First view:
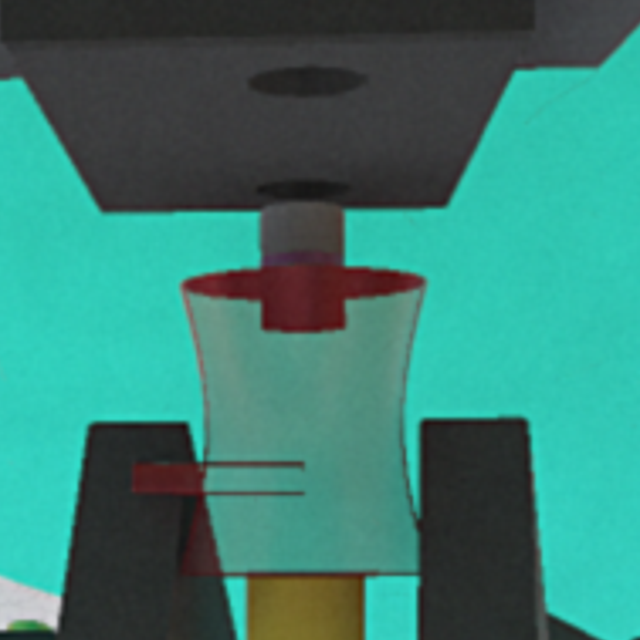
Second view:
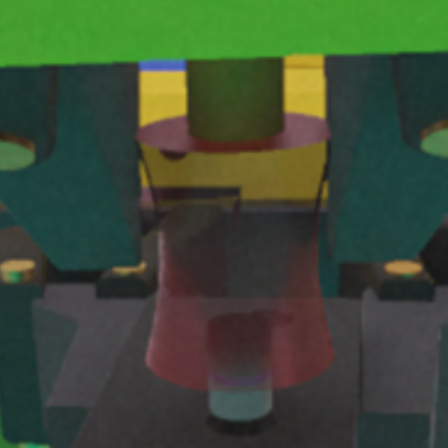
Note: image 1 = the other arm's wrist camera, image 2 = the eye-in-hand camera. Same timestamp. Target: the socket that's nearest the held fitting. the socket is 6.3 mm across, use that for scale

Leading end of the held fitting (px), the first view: (302, 209)
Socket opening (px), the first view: (302, 189)
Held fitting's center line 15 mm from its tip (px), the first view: (304, 427)
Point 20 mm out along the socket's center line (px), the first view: (303, 480)
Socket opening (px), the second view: (241, 421)
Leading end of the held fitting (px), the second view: (240, 407)
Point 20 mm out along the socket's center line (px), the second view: (236, 207)
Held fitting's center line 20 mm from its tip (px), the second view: (236, 190)
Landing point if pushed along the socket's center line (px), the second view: (241, 421)
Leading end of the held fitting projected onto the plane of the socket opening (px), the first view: (302, 189)

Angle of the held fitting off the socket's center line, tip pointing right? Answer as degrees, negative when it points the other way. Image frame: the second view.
-0.2

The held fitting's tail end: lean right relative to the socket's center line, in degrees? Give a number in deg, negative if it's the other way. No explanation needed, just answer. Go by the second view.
+0.2

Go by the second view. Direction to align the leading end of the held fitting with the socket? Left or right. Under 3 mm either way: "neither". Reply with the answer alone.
neither

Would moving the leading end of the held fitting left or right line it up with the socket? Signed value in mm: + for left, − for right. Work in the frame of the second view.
0.0

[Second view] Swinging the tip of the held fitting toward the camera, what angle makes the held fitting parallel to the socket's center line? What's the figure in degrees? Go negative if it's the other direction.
0.0

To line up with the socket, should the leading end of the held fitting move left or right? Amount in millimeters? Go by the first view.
0.0 mm

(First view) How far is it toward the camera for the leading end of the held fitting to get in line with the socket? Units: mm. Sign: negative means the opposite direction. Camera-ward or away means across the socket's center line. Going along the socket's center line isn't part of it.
0.0
